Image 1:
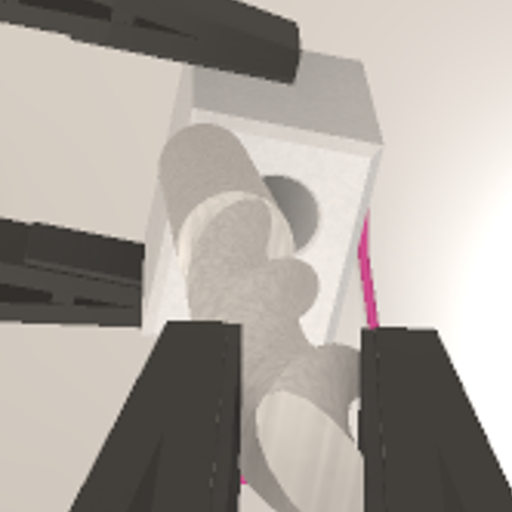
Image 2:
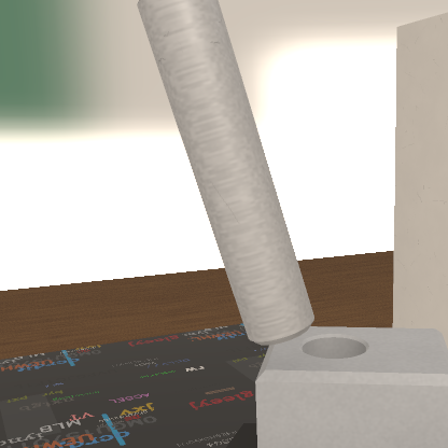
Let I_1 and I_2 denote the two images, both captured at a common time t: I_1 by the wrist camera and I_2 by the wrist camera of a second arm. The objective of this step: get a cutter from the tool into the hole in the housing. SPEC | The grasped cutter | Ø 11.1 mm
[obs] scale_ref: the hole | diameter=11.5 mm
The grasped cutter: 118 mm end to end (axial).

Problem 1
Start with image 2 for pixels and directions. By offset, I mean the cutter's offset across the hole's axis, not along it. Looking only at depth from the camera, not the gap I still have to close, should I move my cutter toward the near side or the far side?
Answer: Toward the far side.
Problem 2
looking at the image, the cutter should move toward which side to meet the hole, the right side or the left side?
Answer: the right side
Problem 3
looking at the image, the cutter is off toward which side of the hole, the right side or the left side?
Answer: the left side
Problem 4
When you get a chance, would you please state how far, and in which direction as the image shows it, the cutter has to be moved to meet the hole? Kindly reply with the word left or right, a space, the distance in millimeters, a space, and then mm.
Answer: right 9 mm
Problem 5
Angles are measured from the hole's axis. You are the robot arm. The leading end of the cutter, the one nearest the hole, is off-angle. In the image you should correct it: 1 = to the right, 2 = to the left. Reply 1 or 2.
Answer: 2
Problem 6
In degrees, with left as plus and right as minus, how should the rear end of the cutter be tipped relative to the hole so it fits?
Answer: -16°
